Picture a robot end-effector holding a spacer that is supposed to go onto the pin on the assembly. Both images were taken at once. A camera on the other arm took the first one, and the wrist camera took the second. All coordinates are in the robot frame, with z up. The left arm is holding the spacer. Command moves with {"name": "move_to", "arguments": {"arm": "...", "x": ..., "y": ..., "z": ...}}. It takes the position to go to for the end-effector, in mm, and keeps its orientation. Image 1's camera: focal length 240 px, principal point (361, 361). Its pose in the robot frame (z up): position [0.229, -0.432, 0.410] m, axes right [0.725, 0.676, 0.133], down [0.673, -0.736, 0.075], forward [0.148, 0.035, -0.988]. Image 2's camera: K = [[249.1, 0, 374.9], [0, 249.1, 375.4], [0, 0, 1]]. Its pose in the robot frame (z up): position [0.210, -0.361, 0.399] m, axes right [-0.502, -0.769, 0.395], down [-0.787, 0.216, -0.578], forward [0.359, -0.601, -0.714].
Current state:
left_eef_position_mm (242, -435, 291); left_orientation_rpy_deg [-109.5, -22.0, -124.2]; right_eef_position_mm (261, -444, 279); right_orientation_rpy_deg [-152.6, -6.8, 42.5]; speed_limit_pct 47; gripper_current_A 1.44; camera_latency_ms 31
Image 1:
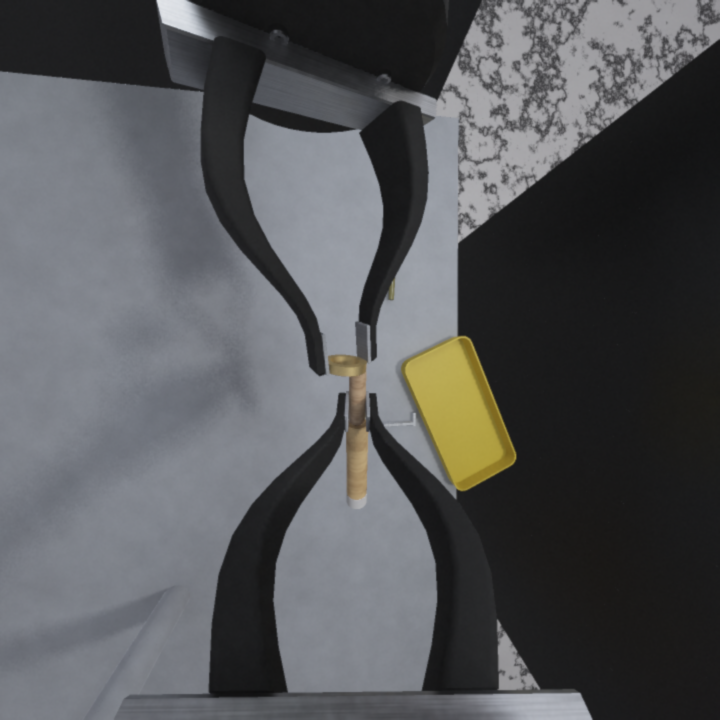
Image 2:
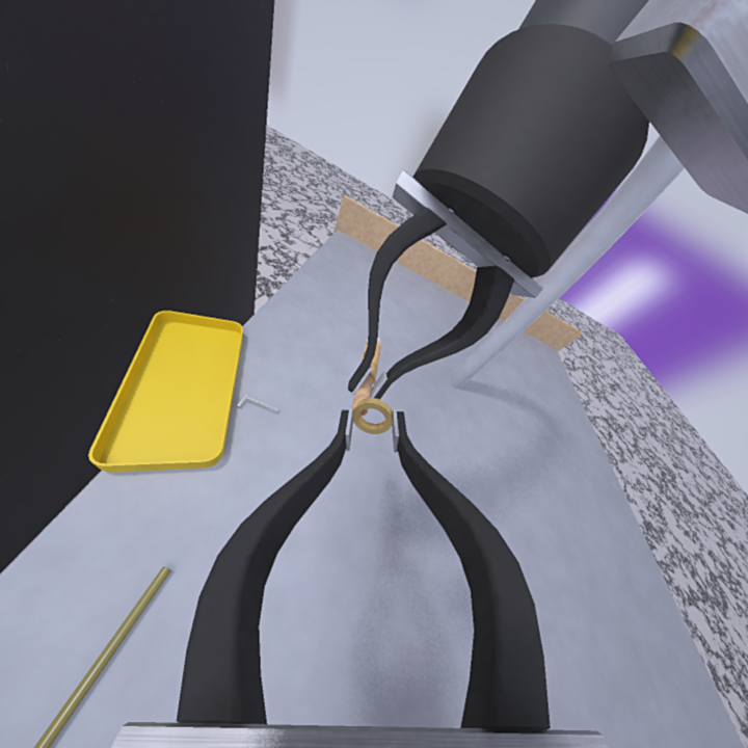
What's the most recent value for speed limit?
47%
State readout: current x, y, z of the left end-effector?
(242, -435, 291)
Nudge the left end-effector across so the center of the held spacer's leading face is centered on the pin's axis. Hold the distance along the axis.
{"name": "move_to", "arguments": {"arm": "left", "x": 246, "y": -429, "z": 288}}
